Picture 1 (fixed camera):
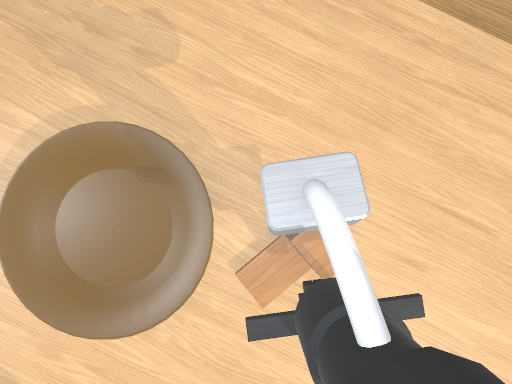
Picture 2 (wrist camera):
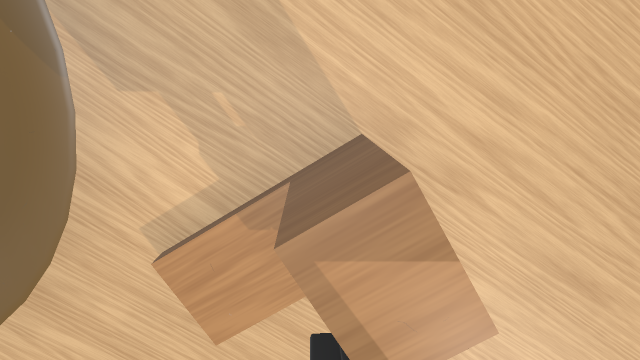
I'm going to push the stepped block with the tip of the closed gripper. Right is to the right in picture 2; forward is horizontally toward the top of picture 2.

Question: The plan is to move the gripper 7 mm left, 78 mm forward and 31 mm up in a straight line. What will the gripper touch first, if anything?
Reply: The stepped block
